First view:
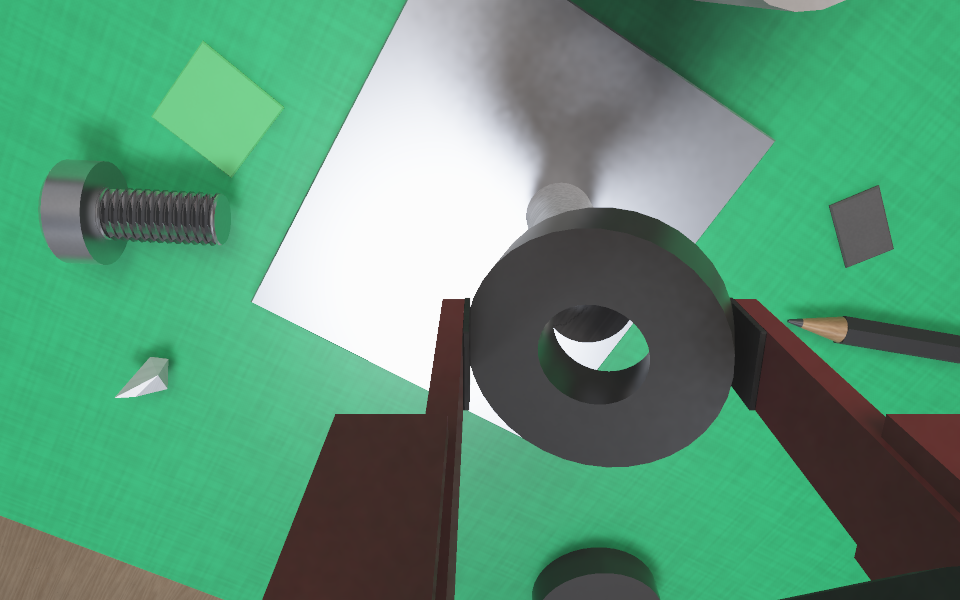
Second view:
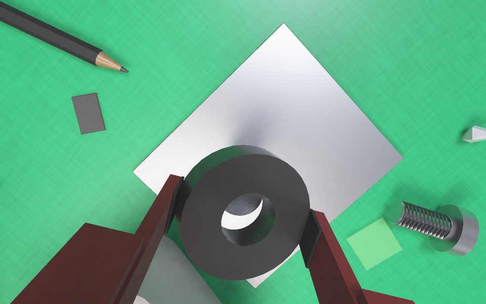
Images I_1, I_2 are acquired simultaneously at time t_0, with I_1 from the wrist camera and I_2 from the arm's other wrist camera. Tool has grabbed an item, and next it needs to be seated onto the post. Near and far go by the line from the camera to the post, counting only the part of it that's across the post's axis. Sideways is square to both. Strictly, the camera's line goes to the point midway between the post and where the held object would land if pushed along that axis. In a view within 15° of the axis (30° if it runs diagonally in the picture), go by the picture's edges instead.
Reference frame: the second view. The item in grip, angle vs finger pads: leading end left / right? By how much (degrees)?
18° left

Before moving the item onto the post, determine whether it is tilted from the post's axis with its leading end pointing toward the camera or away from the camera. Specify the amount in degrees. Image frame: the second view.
5° toward

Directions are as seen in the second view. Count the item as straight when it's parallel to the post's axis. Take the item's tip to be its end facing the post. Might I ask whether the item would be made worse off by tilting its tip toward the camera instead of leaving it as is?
Yes

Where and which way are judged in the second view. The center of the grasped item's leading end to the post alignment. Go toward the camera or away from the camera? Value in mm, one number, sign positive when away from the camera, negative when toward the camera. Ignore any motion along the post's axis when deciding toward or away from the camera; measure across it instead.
-0.7

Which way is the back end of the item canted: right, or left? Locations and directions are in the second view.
It's canted right.

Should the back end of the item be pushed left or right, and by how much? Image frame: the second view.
Left, 18°

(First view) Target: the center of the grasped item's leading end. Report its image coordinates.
(603, 325)

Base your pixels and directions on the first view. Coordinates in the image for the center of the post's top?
(590, 302)

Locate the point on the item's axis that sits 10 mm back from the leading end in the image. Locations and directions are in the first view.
(595, 347)

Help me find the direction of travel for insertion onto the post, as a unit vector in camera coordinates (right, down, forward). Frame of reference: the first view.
[-0.01, -0.42, 0.91]

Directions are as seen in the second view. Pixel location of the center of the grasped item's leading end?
(237, 205)

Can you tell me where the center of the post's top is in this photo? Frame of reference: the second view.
(239, 193)

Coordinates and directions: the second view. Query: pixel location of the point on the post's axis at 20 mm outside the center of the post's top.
(240, 209)

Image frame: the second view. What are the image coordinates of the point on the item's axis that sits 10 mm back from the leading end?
(245, 215)

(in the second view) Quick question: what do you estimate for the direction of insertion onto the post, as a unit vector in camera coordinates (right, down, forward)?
[-0.01, -0.19, 0.98]

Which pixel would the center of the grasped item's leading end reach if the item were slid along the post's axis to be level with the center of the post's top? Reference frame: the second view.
(237, 195)

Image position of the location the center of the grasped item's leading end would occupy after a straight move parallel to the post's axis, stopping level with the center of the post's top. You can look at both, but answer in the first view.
(593, 299)
